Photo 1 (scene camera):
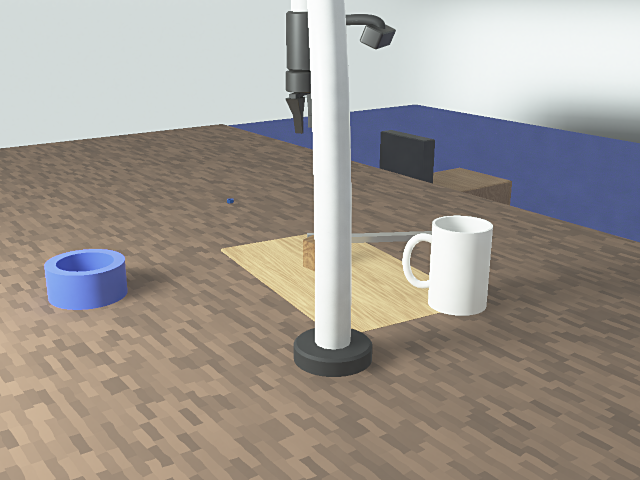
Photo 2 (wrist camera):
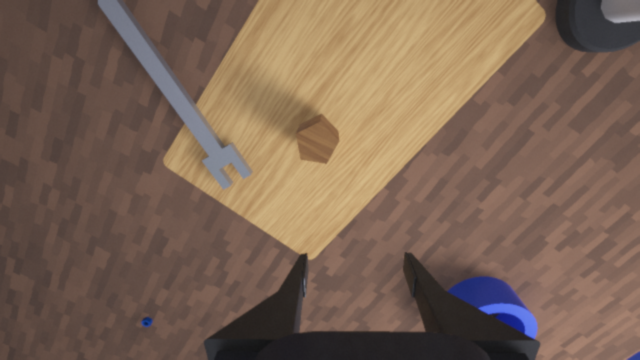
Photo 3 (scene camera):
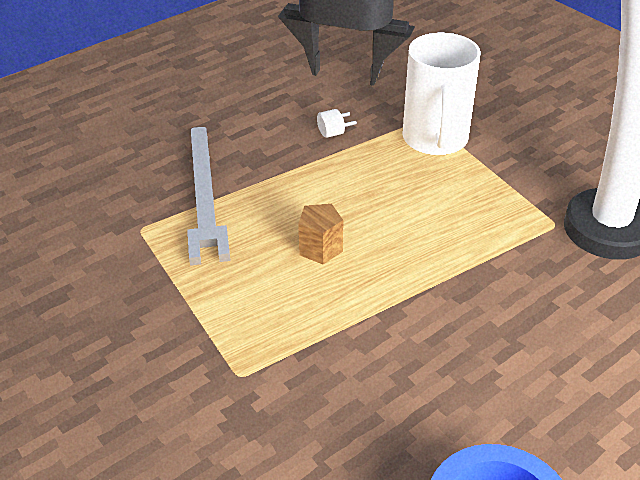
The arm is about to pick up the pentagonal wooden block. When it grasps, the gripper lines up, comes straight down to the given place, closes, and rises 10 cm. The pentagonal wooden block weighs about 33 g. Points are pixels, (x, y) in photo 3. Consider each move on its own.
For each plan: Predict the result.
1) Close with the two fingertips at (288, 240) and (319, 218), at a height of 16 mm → It slips out as the fingers close.
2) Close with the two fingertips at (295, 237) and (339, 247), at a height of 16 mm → It's held firmly, and lifts cleanly.
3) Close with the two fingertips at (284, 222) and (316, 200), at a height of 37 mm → It slips out as the fingers close.
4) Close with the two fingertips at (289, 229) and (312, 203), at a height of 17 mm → The fingers miss it, and close on air.
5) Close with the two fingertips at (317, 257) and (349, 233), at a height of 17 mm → It's held firmly, and lifts cleanly.
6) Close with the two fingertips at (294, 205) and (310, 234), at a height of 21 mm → A finger hits the pentagonal wooden block on the way in.
